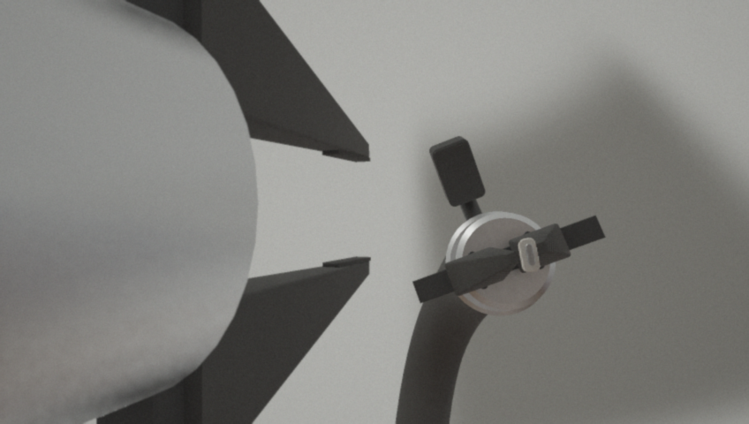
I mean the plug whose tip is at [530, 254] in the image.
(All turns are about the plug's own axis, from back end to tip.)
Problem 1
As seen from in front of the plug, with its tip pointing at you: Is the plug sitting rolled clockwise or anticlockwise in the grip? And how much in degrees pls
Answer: 11 deg clockwise

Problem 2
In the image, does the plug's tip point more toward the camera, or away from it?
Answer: Toward

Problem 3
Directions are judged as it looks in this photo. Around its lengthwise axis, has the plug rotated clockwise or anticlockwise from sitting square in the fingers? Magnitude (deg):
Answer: 11 deg clockwise

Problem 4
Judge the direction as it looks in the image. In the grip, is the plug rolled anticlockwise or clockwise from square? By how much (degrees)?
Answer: 11 deg clockwise

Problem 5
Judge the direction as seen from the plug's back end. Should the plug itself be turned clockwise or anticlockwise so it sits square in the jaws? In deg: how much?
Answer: 11 deg clockwise
